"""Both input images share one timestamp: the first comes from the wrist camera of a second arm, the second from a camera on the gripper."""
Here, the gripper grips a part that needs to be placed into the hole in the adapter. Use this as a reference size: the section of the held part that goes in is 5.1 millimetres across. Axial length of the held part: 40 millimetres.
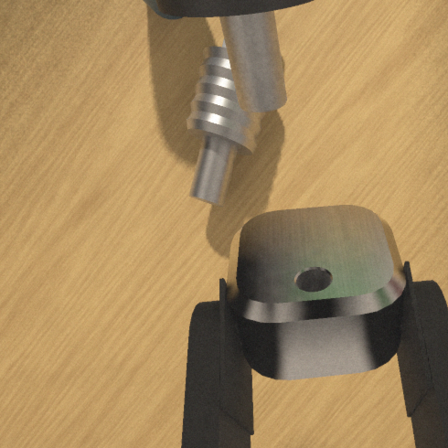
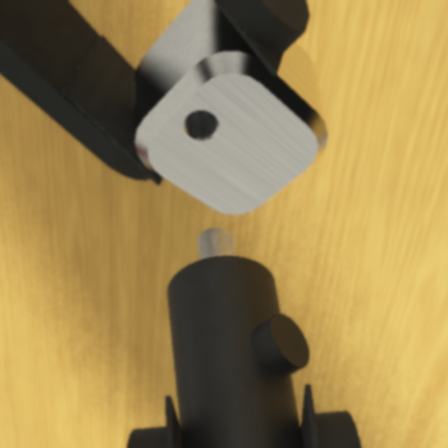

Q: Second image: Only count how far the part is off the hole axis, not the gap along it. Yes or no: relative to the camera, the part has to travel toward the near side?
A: No
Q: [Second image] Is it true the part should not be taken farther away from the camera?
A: No
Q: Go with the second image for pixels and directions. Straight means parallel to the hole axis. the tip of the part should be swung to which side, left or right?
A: right
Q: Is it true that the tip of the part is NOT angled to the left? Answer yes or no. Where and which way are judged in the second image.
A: no
